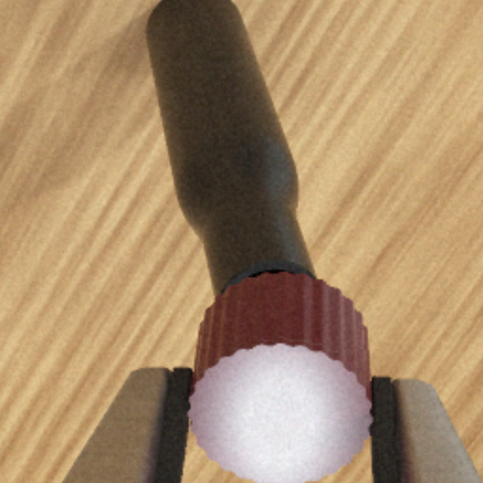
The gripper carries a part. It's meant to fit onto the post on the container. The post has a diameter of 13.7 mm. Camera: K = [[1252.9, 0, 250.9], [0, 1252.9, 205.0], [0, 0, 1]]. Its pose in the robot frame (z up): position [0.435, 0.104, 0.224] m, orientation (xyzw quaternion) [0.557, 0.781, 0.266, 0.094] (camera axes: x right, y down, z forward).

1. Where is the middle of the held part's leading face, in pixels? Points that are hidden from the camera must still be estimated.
(283, 342)

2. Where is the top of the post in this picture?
(270, 305)

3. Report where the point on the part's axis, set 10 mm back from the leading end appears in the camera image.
(280, 395)

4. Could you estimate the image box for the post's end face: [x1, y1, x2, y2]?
[217, 261, 322, 347]

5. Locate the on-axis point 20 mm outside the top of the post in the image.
(298, 407)

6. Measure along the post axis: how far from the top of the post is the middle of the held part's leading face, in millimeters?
9 mm

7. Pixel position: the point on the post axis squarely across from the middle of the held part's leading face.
(282, 348)

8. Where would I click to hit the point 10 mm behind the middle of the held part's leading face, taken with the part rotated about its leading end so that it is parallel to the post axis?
(297, 395)

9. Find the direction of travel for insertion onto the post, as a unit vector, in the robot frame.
[0.00, 0.00, -1.00]

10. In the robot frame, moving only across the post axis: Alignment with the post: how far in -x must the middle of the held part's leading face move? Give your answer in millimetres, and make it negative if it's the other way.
-1

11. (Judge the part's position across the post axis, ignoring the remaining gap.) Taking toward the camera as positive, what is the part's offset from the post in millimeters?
1 mm

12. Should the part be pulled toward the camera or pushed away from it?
pushed

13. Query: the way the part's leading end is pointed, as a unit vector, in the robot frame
[-0.07, 0.18, -0.98]
